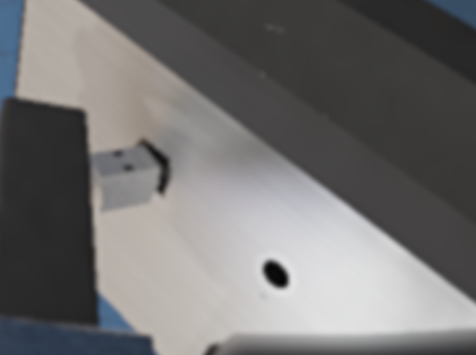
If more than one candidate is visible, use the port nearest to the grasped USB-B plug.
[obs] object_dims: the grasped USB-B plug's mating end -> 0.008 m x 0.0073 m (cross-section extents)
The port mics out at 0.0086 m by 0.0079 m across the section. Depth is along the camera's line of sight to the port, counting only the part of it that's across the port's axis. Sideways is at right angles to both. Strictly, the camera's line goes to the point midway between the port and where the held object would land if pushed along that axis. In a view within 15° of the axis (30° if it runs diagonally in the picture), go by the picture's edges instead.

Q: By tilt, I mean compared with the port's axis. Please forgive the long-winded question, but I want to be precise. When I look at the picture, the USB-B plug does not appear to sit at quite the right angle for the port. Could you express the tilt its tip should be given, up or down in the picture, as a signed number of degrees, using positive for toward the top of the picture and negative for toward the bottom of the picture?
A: +15°
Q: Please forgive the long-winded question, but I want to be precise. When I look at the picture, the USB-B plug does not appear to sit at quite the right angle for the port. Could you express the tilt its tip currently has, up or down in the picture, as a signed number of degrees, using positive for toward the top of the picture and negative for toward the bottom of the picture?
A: -15°
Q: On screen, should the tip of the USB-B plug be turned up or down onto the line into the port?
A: up
